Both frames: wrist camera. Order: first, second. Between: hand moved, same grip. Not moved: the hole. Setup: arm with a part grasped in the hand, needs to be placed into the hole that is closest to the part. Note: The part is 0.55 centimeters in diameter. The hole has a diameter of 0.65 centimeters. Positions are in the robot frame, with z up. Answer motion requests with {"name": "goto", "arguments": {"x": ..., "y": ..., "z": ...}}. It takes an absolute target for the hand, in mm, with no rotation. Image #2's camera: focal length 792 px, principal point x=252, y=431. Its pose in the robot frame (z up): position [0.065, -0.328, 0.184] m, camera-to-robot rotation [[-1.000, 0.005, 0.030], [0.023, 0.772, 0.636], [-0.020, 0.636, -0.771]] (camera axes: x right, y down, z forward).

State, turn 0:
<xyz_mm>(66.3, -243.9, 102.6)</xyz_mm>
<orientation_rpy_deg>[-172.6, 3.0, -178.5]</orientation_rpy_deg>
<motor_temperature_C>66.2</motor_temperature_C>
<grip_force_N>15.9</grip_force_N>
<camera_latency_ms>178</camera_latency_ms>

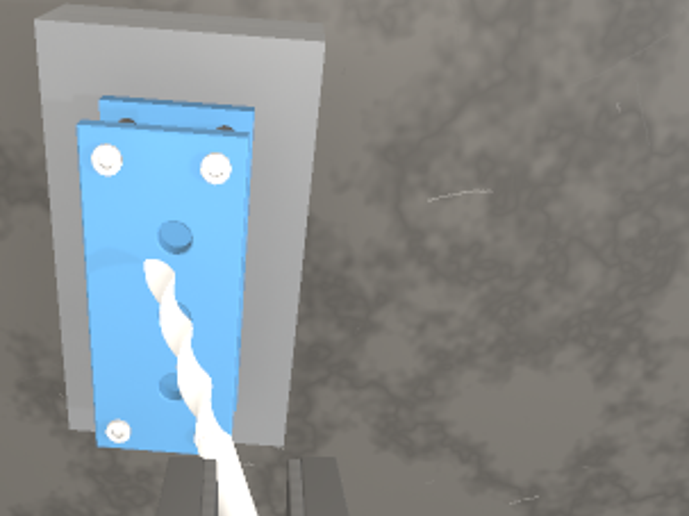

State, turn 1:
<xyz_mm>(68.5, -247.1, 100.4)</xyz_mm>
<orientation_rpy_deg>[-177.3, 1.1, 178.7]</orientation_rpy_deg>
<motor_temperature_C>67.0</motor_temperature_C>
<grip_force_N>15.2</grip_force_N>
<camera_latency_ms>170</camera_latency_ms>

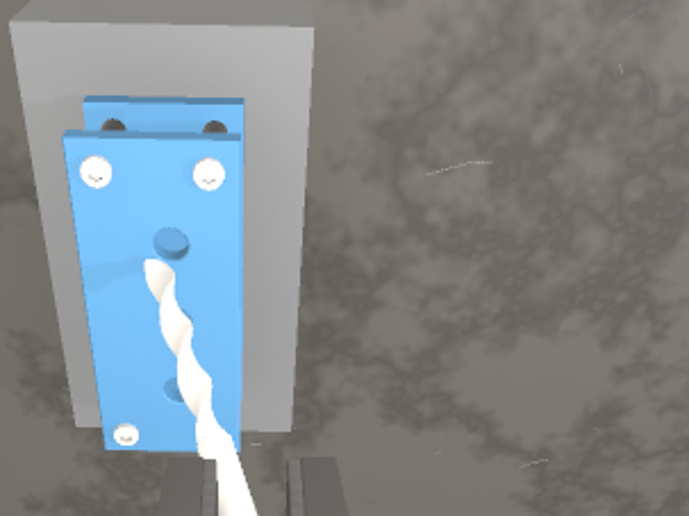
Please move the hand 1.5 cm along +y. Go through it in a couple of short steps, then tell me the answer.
Now at (68.5, -247.1, 100.4)
Move by (0.0, 15.0, 0.0)
x: 68.5 + 0.0 = 68.5
y: -247.1 + 15.0 = -232.1
z: 100.4 + 0.0 = 100.4
Answer: {"name": "goto", "arguments": {"x": 68.5, "y": -232.1, "z": 100.4}}

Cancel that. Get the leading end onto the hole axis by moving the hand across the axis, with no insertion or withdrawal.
{"name": "goto", "arguments": {"x": 65.9, "y": -250.6, "z": 100.4}}
